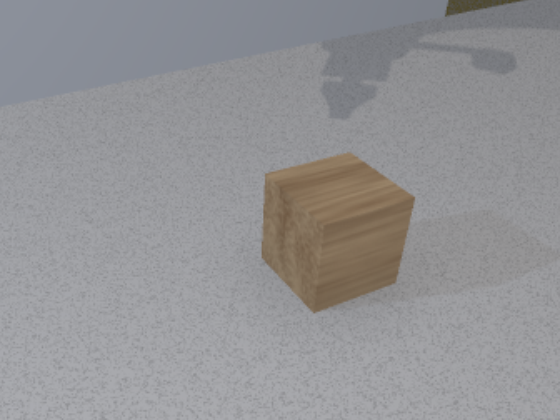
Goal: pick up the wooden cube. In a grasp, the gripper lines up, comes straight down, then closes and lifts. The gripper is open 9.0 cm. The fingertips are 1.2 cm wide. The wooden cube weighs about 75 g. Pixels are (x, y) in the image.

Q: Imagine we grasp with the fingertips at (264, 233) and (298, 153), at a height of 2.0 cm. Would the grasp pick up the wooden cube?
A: No
